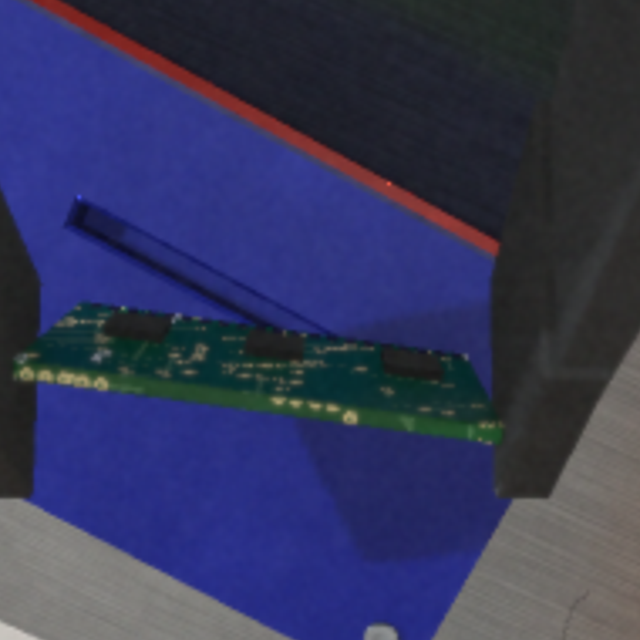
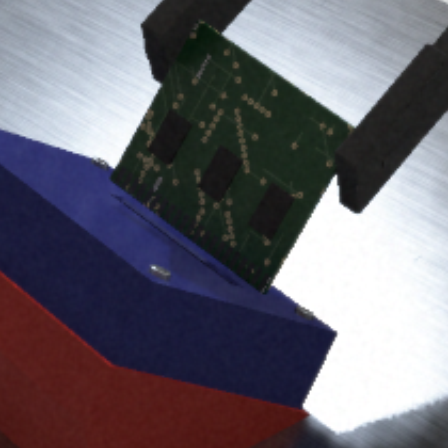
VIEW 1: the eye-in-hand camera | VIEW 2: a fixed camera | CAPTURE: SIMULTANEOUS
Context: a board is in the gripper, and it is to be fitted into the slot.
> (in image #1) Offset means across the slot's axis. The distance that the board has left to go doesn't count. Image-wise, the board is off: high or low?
Low

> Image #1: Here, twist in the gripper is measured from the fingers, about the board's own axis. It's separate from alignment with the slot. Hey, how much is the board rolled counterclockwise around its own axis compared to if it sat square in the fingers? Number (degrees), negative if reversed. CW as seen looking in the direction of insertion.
-8

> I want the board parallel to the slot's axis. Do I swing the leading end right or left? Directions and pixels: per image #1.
right

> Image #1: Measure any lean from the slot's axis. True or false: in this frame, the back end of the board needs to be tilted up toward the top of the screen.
True

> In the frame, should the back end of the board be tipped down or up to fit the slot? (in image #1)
up

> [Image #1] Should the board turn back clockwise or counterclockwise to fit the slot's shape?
clockwise

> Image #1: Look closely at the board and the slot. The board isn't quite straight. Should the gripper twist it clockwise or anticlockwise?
clockwise
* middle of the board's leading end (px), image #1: (274, 334)
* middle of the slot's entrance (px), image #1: (251, 308)
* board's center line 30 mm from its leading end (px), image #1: (263, 386)
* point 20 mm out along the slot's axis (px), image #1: (223, 327)
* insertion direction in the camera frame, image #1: [0.09, -0.33, 0.94]
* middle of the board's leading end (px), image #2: (186, 236)
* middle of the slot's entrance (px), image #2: (175, 239)
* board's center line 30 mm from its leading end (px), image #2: (258, 108)
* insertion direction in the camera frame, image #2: [-0.44, 0.89, 0.13]
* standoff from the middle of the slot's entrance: 2 mm
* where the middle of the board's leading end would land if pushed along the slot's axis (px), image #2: (181, 245)
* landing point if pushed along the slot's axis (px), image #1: (276, 332)
